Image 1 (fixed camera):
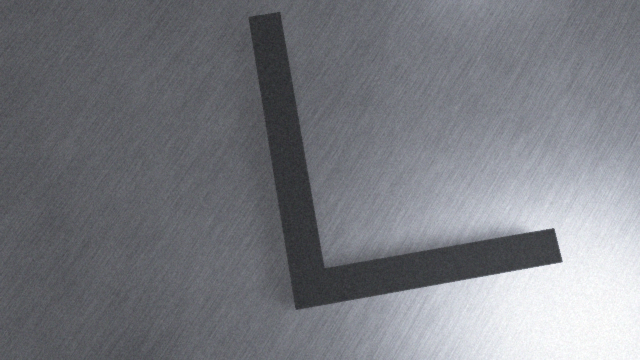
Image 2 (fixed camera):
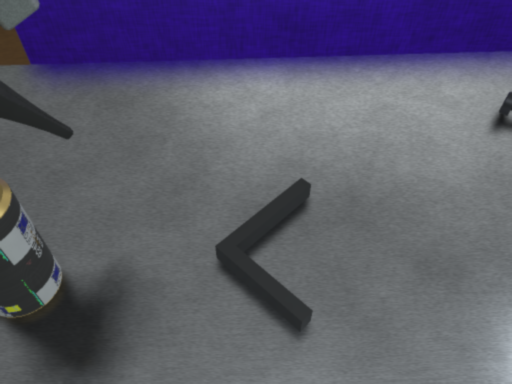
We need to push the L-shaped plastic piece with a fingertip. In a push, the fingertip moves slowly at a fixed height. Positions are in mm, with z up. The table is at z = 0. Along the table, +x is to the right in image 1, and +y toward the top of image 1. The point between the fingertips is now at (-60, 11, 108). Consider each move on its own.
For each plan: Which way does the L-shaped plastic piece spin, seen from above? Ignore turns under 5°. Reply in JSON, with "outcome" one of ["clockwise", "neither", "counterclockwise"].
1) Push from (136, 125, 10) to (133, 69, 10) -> {"outcome": "clockwise"}
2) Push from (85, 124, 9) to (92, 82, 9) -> {"outcome": "neither"}
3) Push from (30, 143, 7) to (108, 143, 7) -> {"outcome": "clockwise"}
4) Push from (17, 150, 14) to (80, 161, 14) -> {"outcome": "clockwise"}
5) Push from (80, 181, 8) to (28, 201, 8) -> {"outcome": "counterclockwise"}
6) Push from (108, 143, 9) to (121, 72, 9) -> {"outcome": "clockwise"}
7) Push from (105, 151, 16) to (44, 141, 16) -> {"outcome": "counterclockwise"}
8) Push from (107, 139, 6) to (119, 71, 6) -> {"outcome": "clockwise"}
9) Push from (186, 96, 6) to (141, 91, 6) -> {"outcome": "neither"}
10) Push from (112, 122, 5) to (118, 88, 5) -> {"outcome": "clockwise"}
